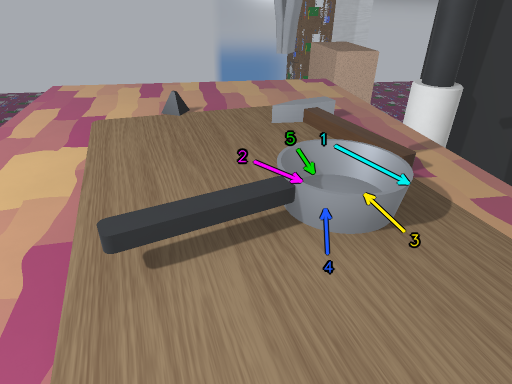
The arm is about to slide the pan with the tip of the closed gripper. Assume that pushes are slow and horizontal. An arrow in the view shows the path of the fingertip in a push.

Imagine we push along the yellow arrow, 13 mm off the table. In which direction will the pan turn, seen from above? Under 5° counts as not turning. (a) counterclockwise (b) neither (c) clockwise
a

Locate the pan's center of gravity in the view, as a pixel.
[326, 190]
